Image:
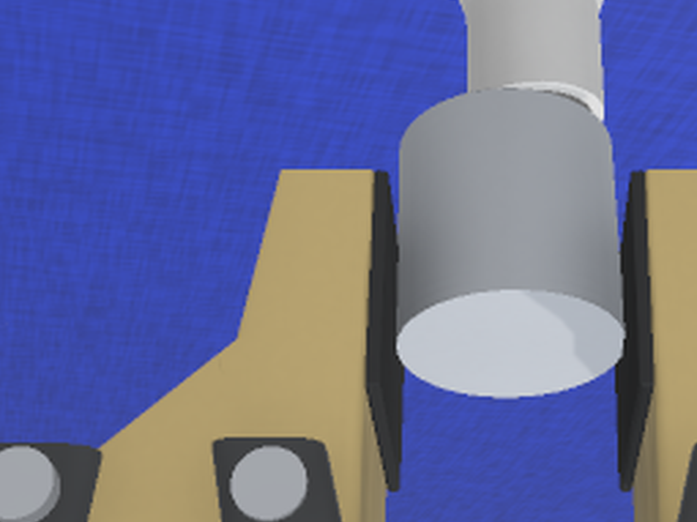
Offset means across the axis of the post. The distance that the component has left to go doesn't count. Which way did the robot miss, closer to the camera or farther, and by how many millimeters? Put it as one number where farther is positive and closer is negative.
-2 mm

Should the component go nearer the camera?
No

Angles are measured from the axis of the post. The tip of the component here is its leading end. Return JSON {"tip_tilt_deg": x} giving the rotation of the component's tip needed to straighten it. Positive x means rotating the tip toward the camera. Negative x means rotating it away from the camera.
{"tip_tilt_deg": 7}

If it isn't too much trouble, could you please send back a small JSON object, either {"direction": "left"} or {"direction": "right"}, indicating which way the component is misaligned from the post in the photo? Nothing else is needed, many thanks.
{"direction": "left"}

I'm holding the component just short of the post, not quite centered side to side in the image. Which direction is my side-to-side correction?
Rightward.
